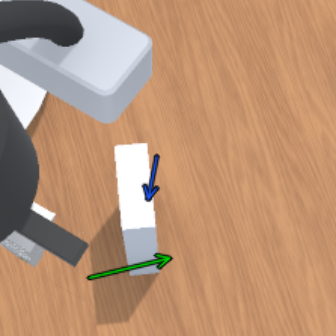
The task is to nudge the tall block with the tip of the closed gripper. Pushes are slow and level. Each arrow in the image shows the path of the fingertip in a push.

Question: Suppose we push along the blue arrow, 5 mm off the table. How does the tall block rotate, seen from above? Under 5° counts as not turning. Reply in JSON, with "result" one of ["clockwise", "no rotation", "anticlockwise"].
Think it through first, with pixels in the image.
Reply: The push goes from [156, 156] to [148, 198].
In the image, it goes mostly down.
The center of mass is at [138, 212]. Projected to the push's height, it's at [140, 233].
The push's line passes through the center of mass.
Pushing down, through the center of mass, slides it with almost no turn.
Answer: {"result": "no rotation"}
